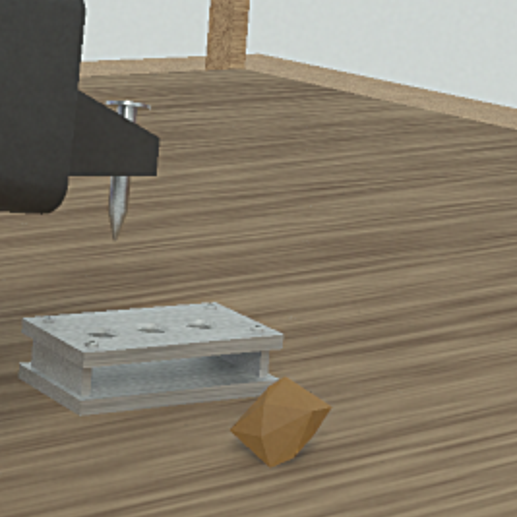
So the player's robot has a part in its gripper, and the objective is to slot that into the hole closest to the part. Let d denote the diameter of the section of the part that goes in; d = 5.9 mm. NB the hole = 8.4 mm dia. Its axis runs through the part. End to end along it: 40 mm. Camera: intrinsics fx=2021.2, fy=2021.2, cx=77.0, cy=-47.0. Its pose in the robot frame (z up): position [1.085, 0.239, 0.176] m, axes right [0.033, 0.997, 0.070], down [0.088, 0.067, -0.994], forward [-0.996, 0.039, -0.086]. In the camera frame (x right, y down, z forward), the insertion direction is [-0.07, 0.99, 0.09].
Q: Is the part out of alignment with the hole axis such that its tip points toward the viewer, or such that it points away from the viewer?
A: Toward

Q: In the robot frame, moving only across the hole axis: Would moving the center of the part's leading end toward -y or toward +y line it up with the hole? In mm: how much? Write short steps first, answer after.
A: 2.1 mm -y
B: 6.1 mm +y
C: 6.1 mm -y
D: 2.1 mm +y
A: Move to the right ≈ -1.9 mm, along [0.07, 1.00, 0.00]
Move away from the viewer ≈ -2.2 mm, along [-1.00, 0.07, 0.00]
y: -1.9 × 1.0 + -2.2 × 0.07 = -2.1 mm
So: A

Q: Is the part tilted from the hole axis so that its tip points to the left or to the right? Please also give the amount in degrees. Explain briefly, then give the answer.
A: Tip at (114, 241)
30 mm back along its center line: (124, 137)
If it were straight, that would be at (122, 138)
The difference has a component of 2.7 px to the right
At about 3.46 px/mm, that's 2.7 / 3.46 = 0.8 mm
Its top leans asin(0.8 / 30) = 2° that way, so its tip points to the left
So: Left, 2°

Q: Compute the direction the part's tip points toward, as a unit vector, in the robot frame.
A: [0.26, -0.04, -0.96]

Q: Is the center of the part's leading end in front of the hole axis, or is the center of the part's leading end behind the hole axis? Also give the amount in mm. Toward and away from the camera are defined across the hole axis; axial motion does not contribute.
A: Behind, 2.2 mm

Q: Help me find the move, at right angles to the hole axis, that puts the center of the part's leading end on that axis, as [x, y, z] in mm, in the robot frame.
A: [2.0, -2.1, 0.0]
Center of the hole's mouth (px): (101, 332)
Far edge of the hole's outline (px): (101, 328)
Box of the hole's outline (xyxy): [86, 328, 115, 336]
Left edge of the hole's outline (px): (86, 331)
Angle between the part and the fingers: 90°
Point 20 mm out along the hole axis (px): (106, 264)
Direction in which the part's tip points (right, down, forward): [-0.10, 0.98, -0.18]
